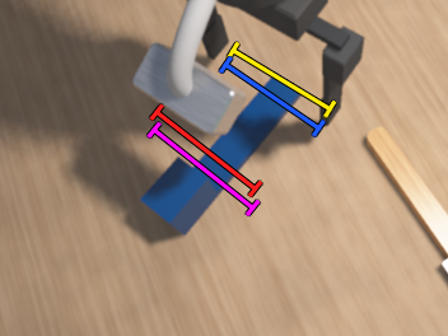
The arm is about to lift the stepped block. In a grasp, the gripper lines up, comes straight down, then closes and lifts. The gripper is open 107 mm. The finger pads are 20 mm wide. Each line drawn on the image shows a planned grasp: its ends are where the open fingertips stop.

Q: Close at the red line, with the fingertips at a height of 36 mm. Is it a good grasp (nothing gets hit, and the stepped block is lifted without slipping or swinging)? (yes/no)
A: no
